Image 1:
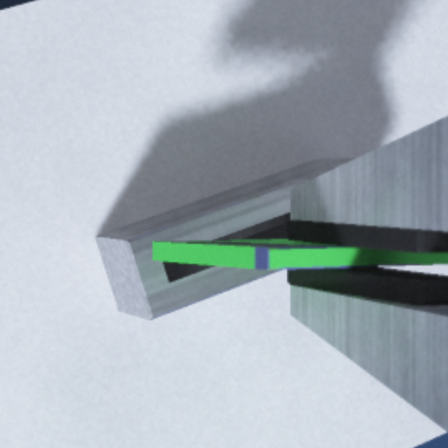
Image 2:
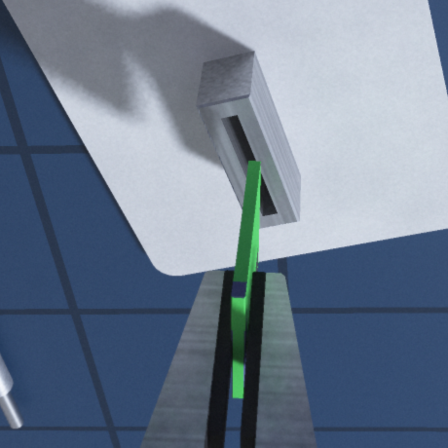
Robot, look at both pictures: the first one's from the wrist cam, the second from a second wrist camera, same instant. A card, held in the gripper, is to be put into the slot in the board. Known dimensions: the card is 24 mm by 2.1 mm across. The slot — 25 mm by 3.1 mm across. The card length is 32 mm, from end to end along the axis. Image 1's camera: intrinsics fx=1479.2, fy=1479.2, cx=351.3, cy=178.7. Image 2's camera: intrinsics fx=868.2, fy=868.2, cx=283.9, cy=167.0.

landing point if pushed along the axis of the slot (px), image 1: [227, 246]
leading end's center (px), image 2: [253, 211]
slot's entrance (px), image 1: [258, 236]
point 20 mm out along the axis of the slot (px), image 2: [243, 246]
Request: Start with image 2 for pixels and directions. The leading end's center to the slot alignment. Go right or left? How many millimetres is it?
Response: 1 mm left
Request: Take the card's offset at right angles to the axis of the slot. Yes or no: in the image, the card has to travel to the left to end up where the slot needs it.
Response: Yes
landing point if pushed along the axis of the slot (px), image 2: [256, 184]
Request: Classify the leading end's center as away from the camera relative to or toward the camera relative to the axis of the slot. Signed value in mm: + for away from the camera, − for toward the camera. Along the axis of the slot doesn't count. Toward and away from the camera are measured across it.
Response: +4
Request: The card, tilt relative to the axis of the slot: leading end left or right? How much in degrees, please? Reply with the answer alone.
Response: 1° right
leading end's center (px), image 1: [249, 248]
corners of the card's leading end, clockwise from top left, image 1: [151, 241], [341, 237], [341, 255], [152, 260]
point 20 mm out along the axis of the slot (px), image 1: [324, 243]
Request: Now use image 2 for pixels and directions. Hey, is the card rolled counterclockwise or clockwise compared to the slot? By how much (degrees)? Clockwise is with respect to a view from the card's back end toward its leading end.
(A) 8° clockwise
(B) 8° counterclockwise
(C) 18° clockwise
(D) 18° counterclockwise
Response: C
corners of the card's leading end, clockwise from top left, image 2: [248, 159], [260, 160], [258, 259], [247, 258]
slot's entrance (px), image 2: [250, 168]
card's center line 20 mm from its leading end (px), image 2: [244, 293]
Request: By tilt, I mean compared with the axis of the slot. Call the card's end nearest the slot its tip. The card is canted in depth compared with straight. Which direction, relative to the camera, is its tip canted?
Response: Away from the camera
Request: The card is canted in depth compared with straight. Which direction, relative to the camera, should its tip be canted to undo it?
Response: Toward the camera
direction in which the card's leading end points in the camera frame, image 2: [0.05, -0.62, 0.78]
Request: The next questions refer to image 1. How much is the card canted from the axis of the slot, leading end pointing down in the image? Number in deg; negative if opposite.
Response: +1
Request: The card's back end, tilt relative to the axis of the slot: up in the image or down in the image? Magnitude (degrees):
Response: 1° up
